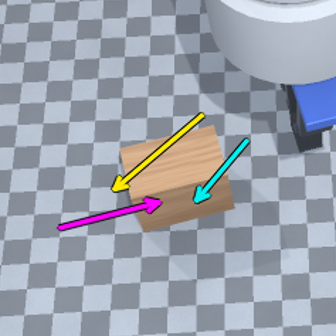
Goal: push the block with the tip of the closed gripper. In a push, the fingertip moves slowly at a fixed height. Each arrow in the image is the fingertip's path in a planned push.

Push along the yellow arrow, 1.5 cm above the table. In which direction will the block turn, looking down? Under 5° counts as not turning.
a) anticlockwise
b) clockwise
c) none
a
